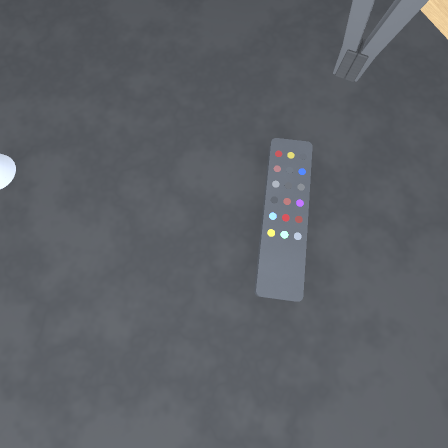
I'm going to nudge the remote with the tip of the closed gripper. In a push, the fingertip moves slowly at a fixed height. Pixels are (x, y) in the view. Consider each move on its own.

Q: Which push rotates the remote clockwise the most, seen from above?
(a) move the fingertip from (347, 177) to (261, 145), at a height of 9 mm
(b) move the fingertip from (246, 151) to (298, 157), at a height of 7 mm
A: (b)

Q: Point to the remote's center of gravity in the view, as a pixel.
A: (284, 216)
